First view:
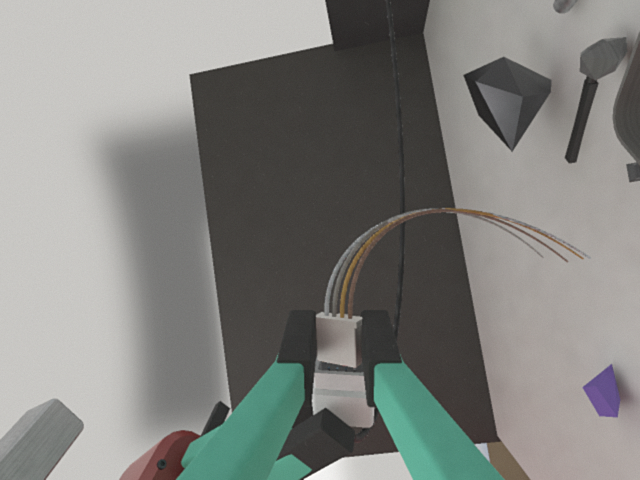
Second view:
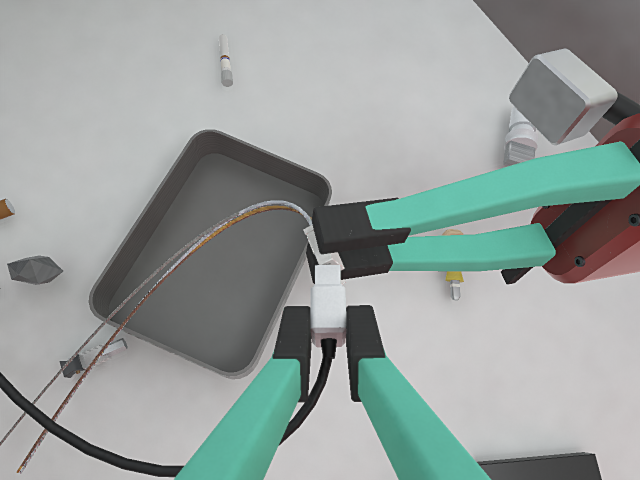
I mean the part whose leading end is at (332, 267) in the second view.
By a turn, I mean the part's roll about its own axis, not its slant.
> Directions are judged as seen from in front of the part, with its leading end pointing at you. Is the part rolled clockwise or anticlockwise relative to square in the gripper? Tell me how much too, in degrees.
anticlockwise, 30°

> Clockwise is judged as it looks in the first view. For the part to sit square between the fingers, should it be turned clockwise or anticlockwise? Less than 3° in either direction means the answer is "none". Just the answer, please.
anticlockwise

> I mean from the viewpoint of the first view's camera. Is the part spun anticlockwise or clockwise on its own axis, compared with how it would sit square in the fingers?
clockwise

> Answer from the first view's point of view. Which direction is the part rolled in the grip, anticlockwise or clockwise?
clockwise
